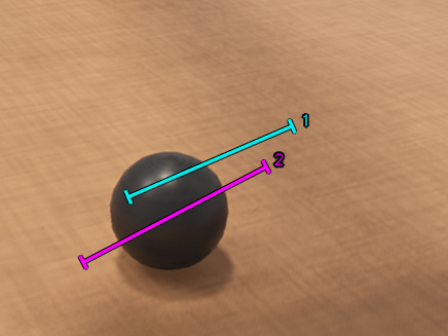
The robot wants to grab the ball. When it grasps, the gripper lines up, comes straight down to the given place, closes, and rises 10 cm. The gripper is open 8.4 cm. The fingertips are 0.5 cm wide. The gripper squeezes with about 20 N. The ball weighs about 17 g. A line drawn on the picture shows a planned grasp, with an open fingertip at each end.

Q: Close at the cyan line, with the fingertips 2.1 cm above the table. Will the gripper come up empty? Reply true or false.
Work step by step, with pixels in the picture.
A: Open fingertips: [128, 197] and [292, 126]
Way in: a finger hits the ball at [132, 166].
Answer: true
